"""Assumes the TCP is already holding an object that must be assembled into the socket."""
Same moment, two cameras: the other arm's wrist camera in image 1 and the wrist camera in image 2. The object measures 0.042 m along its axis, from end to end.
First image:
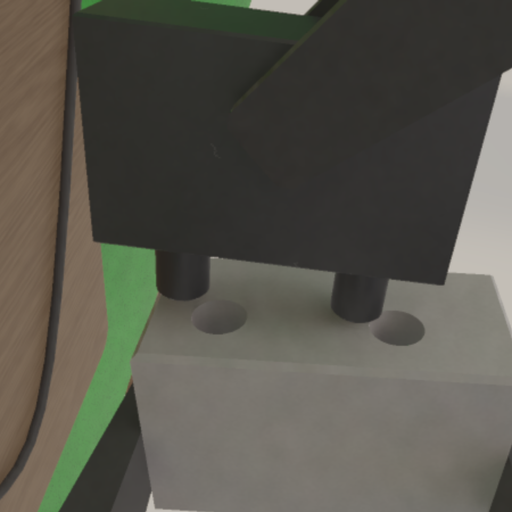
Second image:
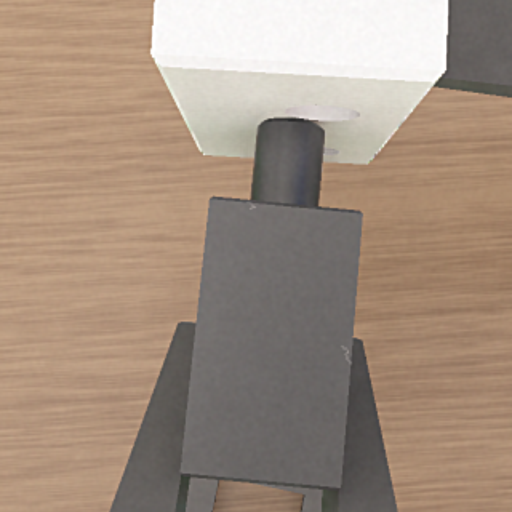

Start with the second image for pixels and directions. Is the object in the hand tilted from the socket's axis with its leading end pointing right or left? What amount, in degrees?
right, 2°
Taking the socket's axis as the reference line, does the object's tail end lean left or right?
left
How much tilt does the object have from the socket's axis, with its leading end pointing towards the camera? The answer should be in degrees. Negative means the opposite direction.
-4
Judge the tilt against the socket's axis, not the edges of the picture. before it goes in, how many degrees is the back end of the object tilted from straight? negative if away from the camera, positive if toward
+4°
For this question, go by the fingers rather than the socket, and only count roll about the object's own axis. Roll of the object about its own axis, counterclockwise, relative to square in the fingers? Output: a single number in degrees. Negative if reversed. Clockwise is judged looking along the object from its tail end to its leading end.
0
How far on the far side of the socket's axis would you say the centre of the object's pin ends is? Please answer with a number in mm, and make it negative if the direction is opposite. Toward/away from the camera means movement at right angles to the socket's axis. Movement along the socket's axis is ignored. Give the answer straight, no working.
6
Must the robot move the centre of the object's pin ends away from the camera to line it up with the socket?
no
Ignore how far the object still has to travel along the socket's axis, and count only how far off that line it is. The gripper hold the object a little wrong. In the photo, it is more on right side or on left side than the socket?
Left side
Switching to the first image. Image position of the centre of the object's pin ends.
[269, 298]
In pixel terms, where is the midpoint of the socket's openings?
[308, 322]
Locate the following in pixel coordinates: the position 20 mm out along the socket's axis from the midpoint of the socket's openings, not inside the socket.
[313, 210]
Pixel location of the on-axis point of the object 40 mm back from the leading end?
[293, 42]
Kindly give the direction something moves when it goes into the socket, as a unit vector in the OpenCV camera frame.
[-0.04, 0.82, 0.57]
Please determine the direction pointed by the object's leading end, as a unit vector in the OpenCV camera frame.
[-0.11, 0.83, 0.54]
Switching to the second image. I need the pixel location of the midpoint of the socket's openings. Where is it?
[315, 134]
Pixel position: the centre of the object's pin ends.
[287, 150]
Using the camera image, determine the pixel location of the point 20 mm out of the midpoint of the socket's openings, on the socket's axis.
[307, 283]
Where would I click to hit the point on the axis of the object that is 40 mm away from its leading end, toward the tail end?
[259, 439]
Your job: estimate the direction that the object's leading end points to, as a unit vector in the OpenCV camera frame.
[0.09, -0.98, 0.14]
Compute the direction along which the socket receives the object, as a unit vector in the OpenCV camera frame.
[0.06, -1.00, 0.08]
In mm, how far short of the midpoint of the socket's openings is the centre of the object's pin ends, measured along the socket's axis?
1 mm
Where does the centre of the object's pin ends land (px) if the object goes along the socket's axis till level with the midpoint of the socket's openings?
[287, 140]
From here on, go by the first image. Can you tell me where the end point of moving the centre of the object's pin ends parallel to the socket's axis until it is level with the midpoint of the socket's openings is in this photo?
[269, 305]
